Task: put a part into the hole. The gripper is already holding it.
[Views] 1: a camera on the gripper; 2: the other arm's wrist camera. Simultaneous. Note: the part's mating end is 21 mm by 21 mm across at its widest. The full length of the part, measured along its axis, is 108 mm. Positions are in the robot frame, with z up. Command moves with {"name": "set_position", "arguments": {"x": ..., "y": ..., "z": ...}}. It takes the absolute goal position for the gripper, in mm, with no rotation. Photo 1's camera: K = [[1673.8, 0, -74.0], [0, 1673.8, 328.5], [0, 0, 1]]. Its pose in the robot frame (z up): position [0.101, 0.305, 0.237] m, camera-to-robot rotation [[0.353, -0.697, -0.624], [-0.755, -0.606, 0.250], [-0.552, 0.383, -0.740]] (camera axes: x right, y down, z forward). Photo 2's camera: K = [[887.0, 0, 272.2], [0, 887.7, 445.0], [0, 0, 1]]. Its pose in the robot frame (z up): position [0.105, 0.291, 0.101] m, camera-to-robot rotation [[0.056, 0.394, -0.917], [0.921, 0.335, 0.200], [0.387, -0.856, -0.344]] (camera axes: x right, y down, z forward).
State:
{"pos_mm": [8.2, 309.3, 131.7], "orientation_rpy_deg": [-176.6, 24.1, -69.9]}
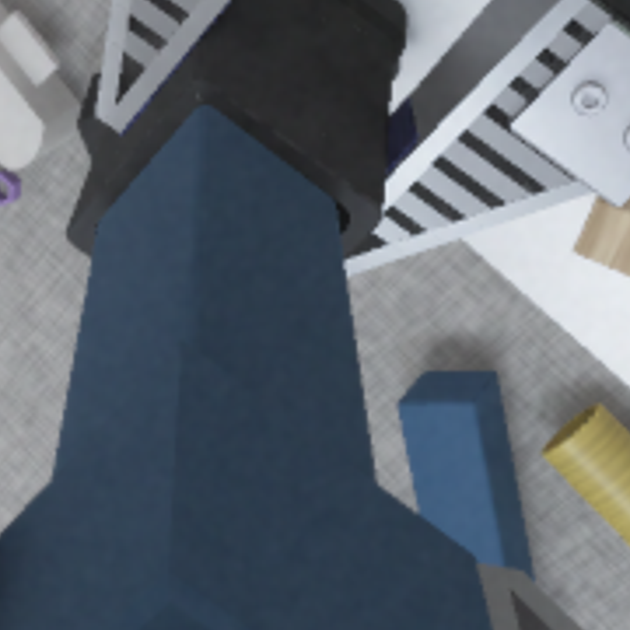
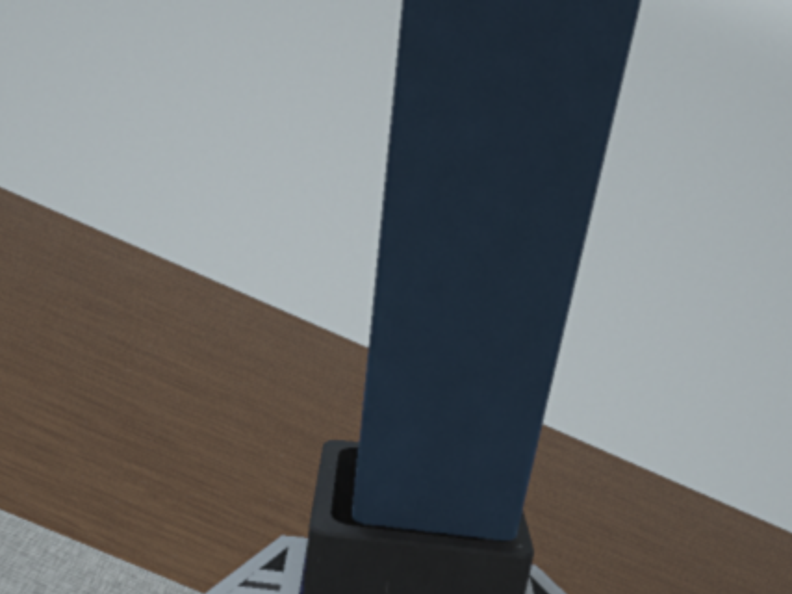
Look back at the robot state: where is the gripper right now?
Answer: [8.2, 309.3, 131.7]

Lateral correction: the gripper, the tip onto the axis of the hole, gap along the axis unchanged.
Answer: {"name": "set_position", "arguments": {"x": 6.1, "y": 307.9, "z": 131.3}}
